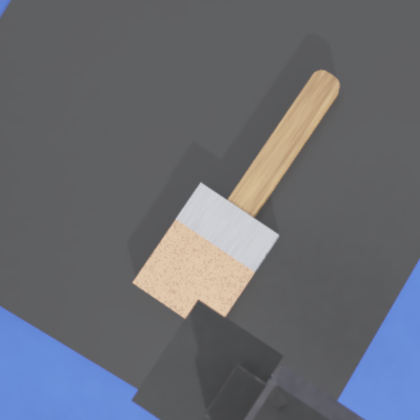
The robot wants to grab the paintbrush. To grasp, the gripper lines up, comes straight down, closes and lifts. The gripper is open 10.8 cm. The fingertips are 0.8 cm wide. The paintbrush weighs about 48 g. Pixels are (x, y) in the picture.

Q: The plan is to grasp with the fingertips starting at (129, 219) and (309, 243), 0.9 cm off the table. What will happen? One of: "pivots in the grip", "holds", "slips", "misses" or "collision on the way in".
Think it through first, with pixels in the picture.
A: Way in: clear.
The fingers overlap it by 0.4 cm from their tips.
Width at the pads: 6.4 cm
Once gripped, the pads press on it about 15° from head-on.
Weight: about 48 g
Center of mass: (235, 217), 1.3 cm horizontally from the middle of where it's gripped
The pads can hold that.
Answer: holds
